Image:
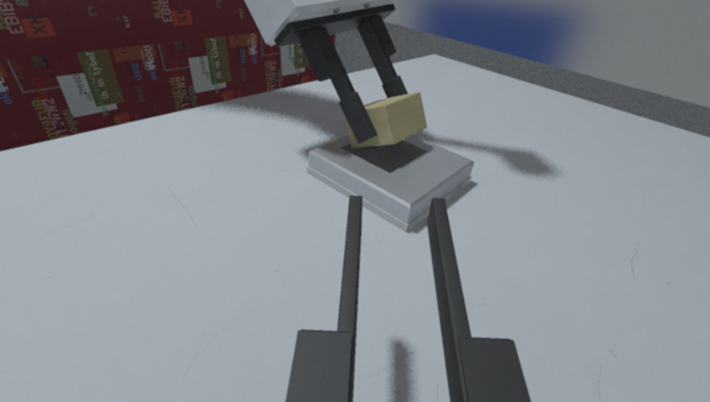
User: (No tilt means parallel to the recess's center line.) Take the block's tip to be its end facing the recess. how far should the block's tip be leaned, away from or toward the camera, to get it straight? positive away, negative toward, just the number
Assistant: +16°

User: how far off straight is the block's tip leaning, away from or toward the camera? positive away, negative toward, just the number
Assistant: -16°

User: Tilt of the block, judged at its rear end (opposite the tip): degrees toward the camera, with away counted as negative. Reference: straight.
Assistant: -16°

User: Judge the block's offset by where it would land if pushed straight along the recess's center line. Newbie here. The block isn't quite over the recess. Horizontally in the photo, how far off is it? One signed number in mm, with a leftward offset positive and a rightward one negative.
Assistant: -2.9 mm

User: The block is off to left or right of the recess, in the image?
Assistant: Right

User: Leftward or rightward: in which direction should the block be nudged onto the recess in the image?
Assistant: Leftward

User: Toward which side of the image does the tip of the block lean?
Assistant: Right

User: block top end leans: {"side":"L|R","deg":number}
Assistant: {"side":"L","deg":21}

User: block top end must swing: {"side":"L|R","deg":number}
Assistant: {"side":"R","deg":21}
